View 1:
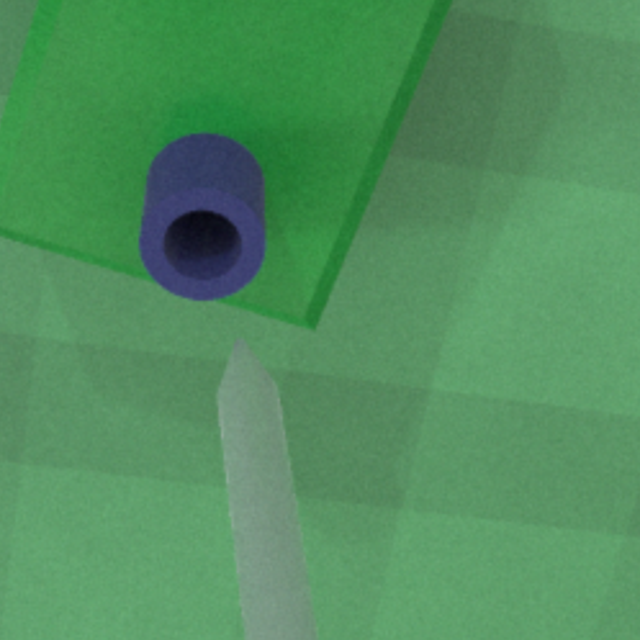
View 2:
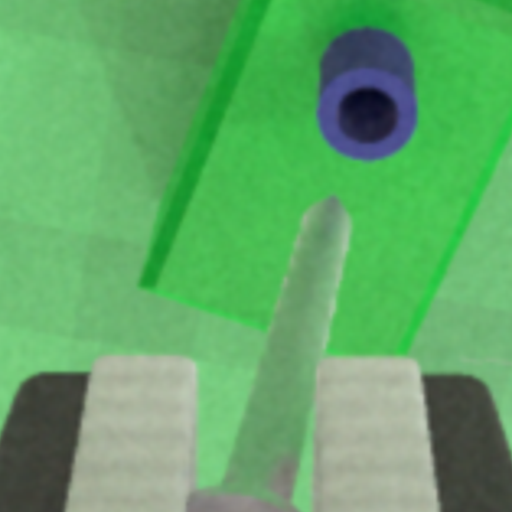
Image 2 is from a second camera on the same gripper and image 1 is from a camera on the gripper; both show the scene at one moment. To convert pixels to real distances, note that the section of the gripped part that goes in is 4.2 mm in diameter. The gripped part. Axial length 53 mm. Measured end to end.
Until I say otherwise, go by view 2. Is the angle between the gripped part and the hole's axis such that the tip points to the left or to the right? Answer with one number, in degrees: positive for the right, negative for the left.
+5

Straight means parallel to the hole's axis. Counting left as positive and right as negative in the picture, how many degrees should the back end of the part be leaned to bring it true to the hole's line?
-5°

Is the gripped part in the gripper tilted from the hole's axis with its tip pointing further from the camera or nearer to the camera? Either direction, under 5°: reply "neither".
further

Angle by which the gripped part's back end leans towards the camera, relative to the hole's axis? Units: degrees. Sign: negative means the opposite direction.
+7

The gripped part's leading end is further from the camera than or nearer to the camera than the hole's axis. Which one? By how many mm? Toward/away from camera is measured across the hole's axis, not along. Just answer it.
0 mm

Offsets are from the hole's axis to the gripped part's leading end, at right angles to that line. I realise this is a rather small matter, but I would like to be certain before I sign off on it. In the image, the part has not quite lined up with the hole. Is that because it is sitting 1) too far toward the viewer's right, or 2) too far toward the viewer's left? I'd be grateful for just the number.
2
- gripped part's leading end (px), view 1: (240, 341)
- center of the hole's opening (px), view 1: (202, 245)
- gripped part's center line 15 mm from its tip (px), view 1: (259, 479)
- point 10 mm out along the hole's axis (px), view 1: (199, 305)
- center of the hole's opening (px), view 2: (367, 115)
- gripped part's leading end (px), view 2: (333, 197)
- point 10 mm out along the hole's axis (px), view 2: (368, 161)
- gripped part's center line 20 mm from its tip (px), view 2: (308, 295)
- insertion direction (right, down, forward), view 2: [0.01, -0.33, 0.95]
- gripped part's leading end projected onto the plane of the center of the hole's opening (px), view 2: (336, 118)
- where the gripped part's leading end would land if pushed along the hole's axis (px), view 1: (240, 239)

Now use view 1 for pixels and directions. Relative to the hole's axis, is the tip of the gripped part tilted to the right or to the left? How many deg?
5° left

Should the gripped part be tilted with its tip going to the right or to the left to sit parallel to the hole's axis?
right
